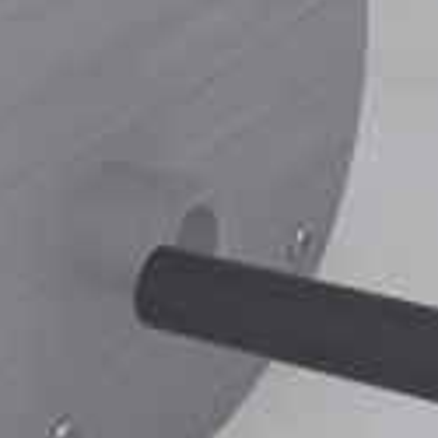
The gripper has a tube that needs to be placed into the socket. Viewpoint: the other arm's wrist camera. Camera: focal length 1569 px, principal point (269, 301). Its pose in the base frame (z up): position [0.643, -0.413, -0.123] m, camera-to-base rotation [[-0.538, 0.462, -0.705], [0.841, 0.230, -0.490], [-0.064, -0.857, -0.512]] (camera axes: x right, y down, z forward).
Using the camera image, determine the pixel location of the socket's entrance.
(200, 249)
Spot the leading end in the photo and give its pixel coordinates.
(159, 286)
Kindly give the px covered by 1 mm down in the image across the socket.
10.7
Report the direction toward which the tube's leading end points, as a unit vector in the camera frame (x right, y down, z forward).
[-0.86, -0.21, 0.46]
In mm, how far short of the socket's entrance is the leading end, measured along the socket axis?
1.1 mm
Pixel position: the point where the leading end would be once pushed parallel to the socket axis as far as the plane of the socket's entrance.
(149, 283)
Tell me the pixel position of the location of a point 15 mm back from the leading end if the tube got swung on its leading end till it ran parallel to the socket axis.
(301, 326)
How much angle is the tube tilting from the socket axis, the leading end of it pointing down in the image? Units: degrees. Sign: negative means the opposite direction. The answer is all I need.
1
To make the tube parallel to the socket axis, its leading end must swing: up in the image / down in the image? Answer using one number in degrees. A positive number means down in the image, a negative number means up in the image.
-1
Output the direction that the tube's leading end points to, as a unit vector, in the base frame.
[0.04, -1.00, 0.00]
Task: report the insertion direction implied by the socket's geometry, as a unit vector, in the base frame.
[0.00, -1.00, 0.00]
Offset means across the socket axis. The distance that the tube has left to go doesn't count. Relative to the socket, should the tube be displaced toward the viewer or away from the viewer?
Away from the viewer
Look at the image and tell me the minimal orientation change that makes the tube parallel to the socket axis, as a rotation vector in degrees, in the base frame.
[0, 0, -3]
